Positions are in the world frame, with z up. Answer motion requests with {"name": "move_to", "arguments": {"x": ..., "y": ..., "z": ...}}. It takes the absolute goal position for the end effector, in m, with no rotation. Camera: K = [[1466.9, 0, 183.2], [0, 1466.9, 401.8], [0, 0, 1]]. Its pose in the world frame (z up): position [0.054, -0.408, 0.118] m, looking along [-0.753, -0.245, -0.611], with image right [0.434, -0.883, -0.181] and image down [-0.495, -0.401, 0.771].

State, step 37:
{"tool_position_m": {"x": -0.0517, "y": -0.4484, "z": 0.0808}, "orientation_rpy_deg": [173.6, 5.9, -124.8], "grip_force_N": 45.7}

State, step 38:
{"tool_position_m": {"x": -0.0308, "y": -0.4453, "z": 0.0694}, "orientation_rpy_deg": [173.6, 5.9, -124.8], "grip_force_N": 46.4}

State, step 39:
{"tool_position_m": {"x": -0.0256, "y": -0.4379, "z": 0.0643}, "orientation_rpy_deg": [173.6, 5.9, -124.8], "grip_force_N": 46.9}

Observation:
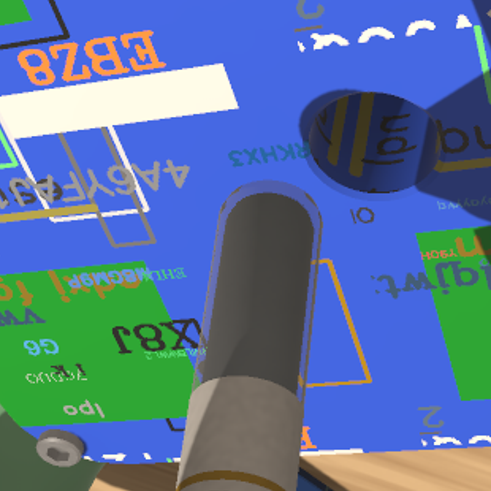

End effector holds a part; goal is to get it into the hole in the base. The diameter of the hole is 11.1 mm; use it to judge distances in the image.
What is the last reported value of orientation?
[173.6, 5.9, -124.8]
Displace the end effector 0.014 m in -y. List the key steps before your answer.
Now at {"x": -0.0256, "y": -0.4379, "z": 0.0643}
Move by {"x": 0.0000, "y": -0.0140, "z": 0.0000}
x: -0.0256 + 0.0000 = -0.0256
y: -0.4379 - 0.0140 = -0.4519
z: 0.0643 + 0.0000 = 0.0643
Answer: {"name": "move_to", "arguments": {"x": -0.0256, "y": -0.4519, "z": 0.0643}}
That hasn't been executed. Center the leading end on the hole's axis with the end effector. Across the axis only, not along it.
{"name": "move_to", "arguments": {"x": -0.0244, "y": -0.4452, "z": 0.0643}}
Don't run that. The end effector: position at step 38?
{"x": -0.0308, "y": -0.4453, "z": 0.0694}
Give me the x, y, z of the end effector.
{"x": -0.0256, "y": -0.4379, "z": 0.0643}
